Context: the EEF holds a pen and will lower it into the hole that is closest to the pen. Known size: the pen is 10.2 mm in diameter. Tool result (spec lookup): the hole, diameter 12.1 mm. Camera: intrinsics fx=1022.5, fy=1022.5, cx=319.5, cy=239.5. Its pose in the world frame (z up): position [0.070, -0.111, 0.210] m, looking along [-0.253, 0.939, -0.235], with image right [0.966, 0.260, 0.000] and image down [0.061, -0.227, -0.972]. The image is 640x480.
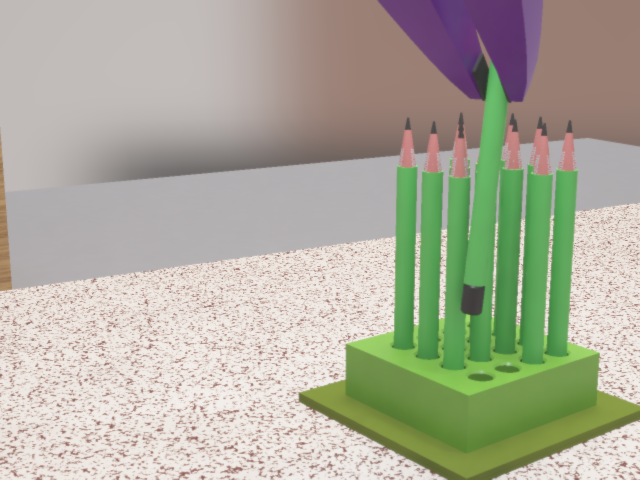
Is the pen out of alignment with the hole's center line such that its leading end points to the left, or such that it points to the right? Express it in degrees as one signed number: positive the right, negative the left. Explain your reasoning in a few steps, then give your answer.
Leading end at (470, 313)
50 mm back along its center line: (483, 208)
If it were straight, that would be at (474, 209)
The difference has a component of 9.0 px to the right
At about 2.2 px/mm, that's 9.0 / 2.2 = 4.1 mm
Its rear end leans asin(4.1 / 50) = 5° that way, so its leading end points to the left
Answer: -5

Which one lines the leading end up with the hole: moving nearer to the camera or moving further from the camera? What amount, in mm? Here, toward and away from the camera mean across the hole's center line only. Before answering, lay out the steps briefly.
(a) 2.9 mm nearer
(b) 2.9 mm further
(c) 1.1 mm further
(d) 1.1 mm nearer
Leading end at (470, 313), hole at (480, 375)
Gap along the axis ≈ 30.0 mm
Pushed straight in, it lands at (468, 373)
Its miss has a component of 2.2 px further from the camera
Scale that way ≈ 0.75 px/mm
Offset = 2.2 / 0.75 = 2.9 mm
Answer: a

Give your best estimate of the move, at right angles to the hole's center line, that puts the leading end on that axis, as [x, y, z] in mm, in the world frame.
[5.9, -2.3, 0.0]

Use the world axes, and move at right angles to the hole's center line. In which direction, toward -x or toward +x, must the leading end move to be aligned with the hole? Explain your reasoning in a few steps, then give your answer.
Move to the right ≈ 5.7 mm, along [0.99, 0.10, 0.00]
Move further from the camera ≈ -2.9 mm, along [-0.10, 0.99, 0.00]
x: 5.7 × 0.99 + -2.9 × -0.1 = 5.9 mm
Answer: +x

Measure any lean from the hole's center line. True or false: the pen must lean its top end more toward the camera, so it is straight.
True

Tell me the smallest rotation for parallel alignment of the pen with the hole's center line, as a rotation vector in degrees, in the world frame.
[4, -4, 0]
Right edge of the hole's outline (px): (493, 376)
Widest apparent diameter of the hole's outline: 26 px
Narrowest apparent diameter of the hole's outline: 9 px
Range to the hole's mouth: 49.6 cm
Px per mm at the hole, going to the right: 2.1
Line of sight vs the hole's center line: 69 degrees
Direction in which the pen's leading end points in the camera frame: [-0.09, 0.98, 0.19]
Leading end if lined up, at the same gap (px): (483, 315)
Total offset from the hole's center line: 6.4 mm
